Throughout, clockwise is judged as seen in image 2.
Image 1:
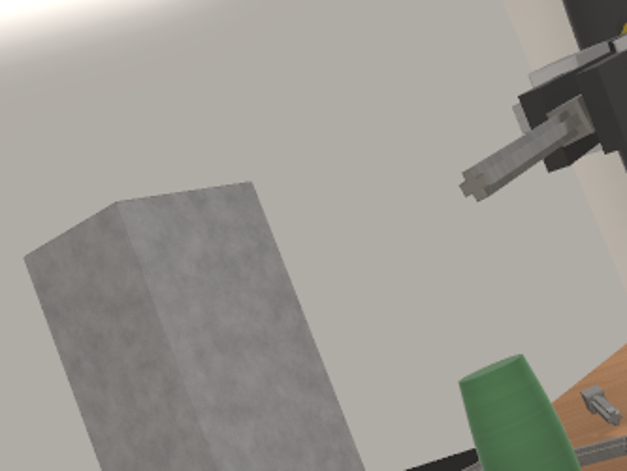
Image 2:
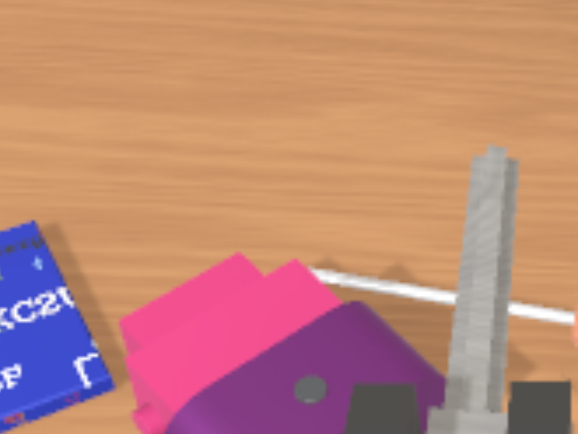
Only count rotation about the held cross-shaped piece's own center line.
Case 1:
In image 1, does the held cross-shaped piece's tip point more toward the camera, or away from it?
toward

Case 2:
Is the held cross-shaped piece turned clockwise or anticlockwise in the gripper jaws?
clockwise

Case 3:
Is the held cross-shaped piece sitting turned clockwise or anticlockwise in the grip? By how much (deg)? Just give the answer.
clockwise, 7°
